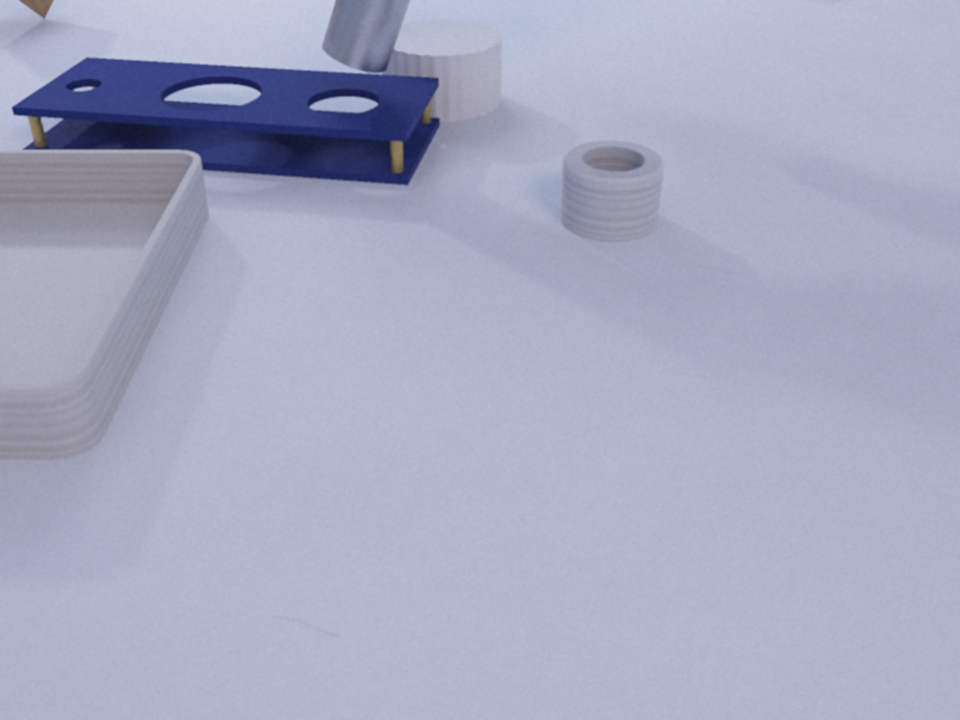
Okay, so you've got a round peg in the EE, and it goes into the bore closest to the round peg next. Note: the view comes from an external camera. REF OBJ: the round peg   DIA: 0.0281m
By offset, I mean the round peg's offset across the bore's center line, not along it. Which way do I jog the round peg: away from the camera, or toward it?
toward

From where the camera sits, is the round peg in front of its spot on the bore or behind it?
behind

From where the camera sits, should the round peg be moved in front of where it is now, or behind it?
in front

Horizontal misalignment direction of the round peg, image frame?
right

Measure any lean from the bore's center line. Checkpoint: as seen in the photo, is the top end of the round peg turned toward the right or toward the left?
right
